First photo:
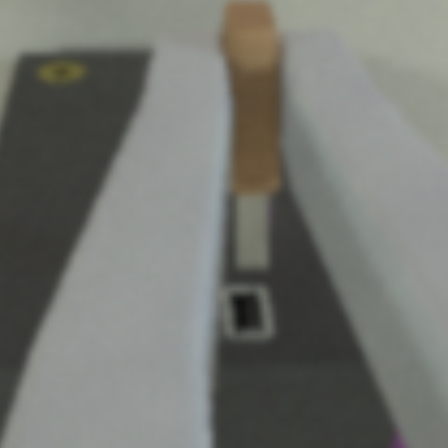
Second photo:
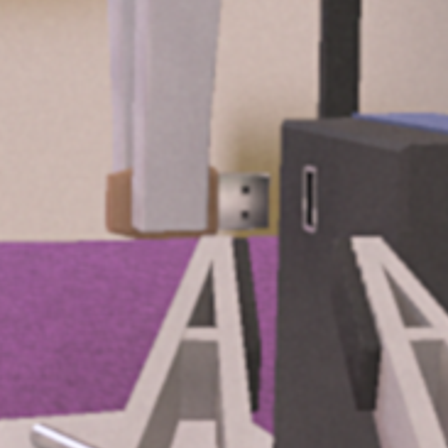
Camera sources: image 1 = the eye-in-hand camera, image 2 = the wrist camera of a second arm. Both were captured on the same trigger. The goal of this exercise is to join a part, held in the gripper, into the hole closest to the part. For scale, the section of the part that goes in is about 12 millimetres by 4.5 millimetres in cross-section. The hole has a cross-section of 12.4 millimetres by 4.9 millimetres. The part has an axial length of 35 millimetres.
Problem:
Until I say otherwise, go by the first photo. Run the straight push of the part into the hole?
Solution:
Yes. It's lined up and straight, so guide it straight in.
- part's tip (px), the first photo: [248, 249]
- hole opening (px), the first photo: [246, 311]
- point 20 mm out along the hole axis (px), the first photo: [248, 187]
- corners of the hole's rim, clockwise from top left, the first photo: [227, 291], [259, 290], [266, 333], [232, 334]
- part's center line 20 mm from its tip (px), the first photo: [249, 119]
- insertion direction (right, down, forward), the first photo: [0.03, 0.93, 0.36]
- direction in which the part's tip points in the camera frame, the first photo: [0.03, 0.93, 0.36]
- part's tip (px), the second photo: [266, 200]
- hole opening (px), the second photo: [310, 198]
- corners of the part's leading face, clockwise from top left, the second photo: [263, 171], [270, 174], [269, 229], [261, 226]
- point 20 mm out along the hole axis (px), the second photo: [224, 201]
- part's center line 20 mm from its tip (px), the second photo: [178, 202]
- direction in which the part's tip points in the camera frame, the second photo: [0.95, 0.02, 0.30]
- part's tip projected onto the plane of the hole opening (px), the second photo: [309, 199]
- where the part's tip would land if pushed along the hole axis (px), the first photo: [247, 311]
